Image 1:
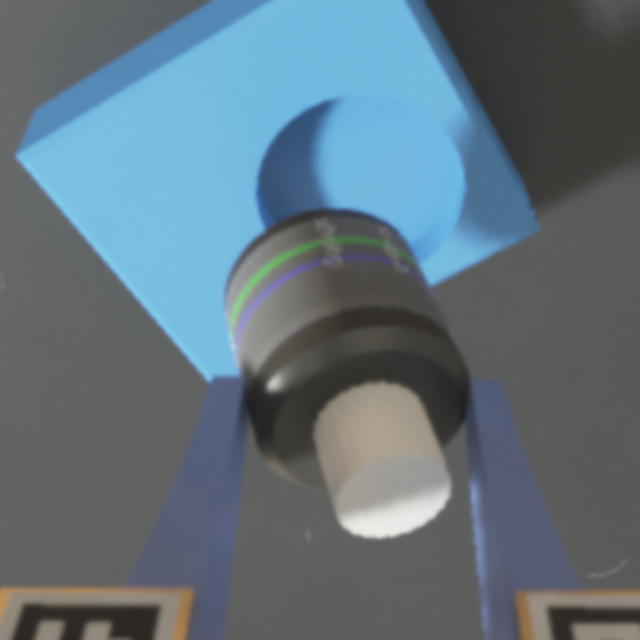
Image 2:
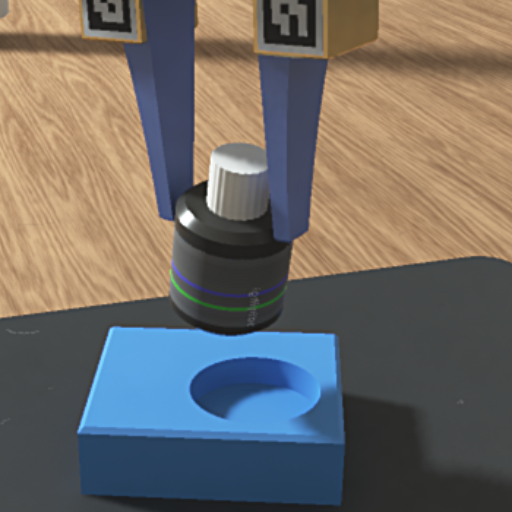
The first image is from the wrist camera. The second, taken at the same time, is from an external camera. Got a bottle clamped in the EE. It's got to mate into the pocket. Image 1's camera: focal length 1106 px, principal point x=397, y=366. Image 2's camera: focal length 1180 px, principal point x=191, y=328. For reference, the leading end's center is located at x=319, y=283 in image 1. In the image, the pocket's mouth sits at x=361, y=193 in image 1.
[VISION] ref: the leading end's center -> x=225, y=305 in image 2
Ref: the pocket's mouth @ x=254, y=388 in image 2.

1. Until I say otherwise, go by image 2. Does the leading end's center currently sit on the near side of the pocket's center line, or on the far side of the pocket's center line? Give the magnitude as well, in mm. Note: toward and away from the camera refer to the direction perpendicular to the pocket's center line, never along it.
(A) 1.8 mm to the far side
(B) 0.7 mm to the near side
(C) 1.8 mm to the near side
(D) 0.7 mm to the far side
A
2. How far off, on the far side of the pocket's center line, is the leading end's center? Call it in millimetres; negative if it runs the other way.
1.8
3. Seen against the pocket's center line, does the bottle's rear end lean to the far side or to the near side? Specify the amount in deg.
near side, 10.4°
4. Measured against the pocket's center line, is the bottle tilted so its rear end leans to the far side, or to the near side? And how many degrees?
near side, 10.4°
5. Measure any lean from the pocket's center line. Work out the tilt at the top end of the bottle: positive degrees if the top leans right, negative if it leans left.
+5.1°
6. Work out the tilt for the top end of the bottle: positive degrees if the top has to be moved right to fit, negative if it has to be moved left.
-5.1°
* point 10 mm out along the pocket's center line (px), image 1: x=365, y=224
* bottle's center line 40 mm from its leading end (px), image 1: x=391, y=489
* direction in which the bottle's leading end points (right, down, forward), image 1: [-0.26, -0.65, 0.71]
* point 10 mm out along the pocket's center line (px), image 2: x=255, y=353
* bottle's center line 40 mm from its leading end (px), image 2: x=242, y=162
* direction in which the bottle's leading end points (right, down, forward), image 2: [-0.07, 0.79, 0.61]
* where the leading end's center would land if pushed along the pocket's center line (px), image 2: x=224, y=384
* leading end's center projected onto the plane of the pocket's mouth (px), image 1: x=314, y=209
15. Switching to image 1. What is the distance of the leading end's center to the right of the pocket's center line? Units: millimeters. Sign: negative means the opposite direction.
-7.5
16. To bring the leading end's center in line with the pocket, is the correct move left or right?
right
